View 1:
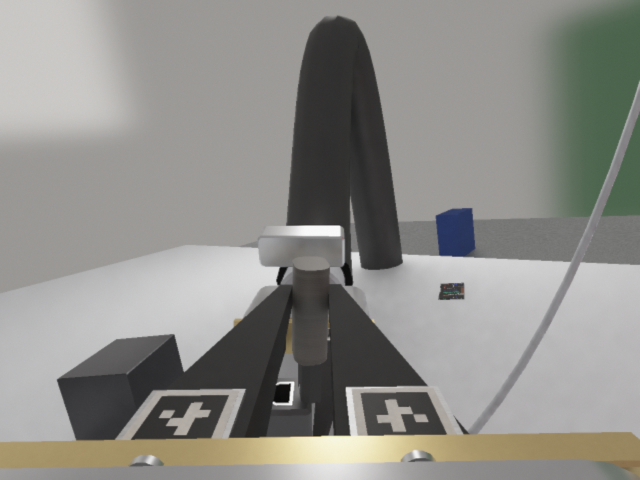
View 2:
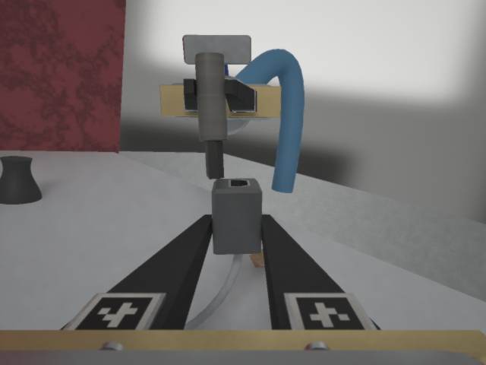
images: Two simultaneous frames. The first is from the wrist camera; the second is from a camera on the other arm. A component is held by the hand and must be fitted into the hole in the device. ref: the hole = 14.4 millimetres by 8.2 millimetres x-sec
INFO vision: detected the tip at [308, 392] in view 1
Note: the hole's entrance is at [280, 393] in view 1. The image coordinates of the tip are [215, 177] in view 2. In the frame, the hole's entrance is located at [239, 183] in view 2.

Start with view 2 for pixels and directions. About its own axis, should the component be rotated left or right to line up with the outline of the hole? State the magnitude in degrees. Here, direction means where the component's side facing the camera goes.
10 degrees left
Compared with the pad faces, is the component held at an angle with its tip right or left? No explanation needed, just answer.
Right
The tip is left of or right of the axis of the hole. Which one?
Left
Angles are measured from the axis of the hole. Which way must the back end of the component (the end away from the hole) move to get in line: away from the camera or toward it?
Toward it
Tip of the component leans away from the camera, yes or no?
No
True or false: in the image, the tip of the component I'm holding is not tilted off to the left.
True
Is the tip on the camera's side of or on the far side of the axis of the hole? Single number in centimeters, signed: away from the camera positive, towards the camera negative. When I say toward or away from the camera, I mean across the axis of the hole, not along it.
0.39
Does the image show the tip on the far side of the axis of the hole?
Yes
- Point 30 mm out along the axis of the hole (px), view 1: [278, 326]
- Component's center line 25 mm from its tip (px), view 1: [309, 338]
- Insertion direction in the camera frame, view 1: [0.00, 0.98, 0.19]
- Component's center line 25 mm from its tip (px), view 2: [212, 126]
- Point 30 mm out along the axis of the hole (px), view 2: [238, 120]
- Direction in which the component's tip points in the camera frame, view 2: [0.03, 0.99, 0.16]
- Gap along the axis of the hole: 0.23 cm
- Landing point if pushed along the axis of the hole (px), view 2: [215, 181]
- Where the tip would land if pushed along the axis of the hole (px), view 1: [308, 397]
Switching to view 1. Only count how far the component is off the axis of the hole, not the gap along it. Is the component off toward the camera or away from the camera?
toward the camera
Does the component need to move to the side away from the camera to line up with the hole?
Yes
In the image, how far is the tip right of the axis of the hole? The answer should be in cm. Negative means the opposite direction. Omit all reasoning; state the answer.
1.15
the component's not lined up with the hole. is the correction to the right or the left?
to the left
